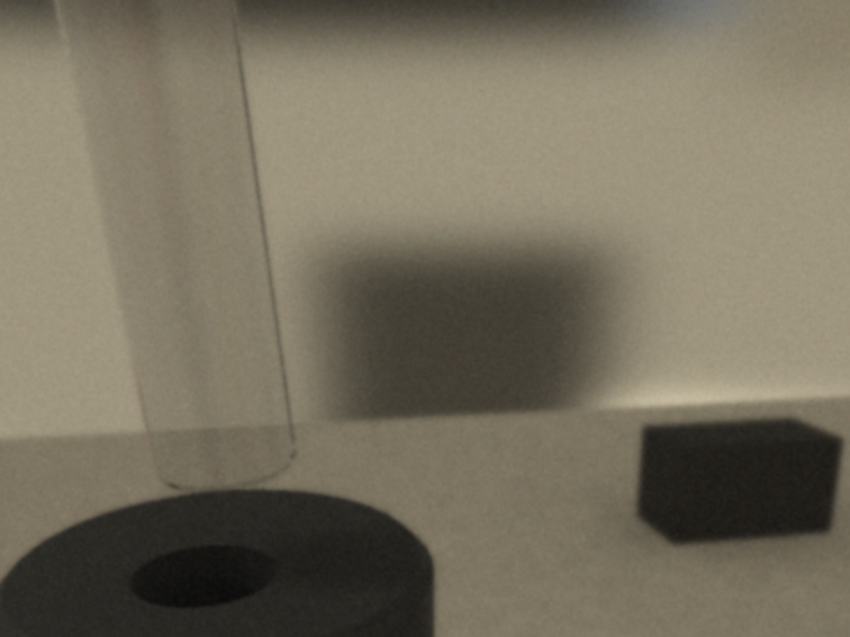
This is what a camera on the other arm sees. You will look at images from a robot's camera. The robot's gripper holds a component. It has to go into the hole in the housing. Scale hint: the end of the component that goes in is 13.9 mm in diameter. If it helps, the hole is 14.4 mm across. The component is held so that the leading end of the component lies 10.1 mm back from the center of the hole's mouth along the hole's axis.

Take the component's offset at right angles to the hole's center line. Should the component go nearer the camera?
Yes

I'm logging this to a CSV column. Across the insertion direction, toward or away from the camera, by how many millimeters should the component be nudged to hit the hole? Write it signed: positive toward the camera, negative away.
2.6

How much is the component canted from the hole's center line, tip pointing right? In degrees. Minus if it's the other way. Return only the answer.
4

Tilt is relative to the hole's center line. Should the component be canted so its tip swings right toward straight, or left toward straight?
Left

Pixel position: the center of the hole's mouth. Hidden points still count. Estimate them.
(204,574)

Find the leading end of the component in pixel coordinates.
(227,468)

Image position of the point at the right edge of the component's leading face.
(290,458)

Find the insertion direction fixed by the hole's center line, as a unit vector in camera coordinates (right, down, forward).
[0.00, 0.93, 0.38]

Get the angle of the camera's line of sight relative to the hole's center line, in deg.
65

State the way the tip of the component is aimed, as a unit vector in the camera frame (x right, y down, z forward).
[0.06, 0.91, 0.42]

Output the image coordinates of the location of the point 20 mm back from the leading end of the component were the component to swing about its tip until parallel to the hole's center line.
(208,260)

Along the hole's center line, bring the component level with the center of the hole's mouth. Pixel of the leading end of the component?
(236,560)
